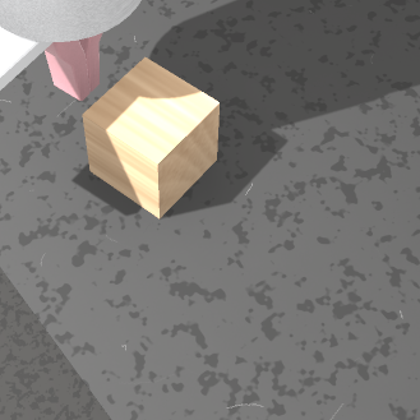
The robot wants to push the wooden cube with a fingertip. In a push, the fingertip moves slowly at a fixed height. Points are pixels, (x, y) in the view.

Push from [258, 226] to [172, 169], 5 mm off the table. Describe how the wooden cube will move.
It slides along with almost no turn.
